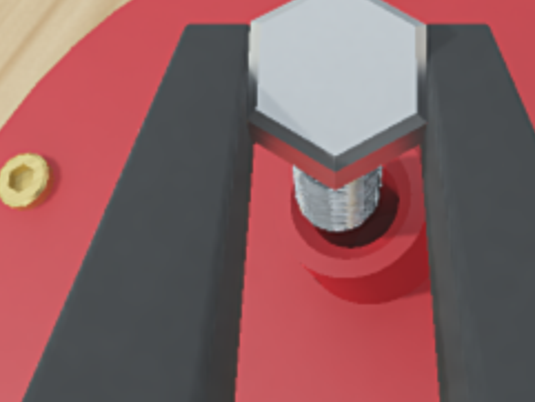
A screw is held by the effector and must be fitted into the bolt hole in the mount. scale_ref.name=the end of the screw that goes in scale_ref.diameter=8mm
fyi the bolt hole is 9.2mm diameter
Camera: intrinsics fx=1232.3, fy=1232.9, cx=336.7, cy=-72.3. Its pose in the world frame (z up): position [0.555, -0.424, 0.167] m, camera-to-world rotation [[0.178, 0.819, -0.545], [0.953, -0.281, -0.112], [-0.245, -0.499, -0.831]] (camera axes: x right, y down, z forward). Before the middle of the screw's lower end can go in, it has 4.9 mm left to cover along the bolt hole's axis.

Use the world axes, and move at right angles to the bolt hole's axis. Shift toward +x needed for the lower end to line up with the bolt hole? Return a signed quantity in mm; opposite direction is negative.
-1

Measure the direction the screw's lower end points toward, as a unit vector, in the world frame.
[-0.13, -0.22, -0.97]

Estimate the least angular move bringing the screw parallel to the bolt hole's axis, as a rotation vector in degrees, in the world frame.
[13, -7, 0]

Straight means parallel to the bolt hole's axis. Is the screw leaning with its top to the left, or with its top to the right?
Top to the right

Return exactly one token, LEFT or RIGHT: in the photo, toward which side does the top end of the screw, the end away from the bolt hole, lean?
RIGHT

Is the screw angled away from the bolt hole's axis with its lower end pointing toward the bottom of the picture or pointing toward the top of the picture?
Up

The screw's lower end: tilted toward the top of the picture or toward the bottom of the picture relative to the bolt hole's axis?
Up

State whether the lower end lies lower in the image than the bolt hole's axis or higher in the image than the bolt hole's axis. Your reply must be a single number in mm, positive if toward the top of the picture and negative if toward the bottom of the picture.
-1

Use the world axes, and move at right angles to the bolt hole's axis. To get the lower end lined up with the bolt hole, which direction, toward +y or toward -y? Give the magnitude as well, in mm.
0 mm

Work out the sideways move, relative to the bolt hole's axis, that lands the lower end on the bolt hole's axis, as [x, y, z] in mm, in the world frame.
[-0.9, 0.2, 0.0]

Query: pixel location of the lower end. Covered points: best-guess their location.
[337, 190]

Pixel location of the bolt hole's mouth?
[350, 197]

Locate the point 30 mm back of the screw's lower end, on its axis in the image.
[337, 87]

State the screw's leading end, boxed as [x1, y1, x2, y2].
[296, 151, 377, 231]

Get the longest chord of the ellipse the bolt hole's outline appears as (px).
95 px

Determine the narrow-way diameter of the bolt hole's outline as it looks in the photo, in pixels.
87 px

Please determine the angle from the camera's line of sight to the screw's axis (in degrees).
14 degrees

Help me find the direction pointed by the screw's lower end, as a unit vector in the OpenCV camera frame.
[0.00, 0.44, 0.90]

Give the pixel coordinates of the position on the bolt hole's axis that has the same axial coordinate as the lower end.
[338, 181]

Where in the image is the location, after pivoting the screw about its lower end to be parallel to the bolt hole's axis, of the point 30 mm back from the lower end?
[238, 60]

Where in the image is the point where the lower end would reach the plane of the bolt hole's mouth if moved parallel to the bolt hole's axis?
[349, 206]
